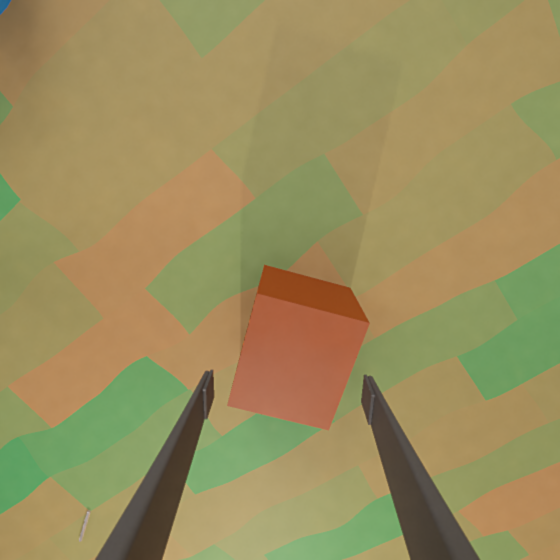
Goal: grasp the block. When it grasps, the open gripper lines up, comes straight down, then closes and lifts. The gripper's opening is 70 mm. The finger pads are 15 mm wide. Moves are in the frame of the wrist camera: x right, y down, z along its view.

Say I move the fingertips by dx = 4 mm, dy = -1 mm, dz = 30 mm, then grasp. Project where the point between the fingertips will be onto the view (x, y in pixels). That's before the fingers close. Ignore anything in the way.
[293, 367]

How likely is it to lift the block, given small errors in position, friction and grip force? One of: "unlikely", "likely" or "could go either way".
likely

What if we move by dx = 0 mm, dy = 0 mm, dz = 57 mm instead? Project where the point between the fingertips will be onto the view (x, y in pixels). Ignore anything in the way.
[285, 358]
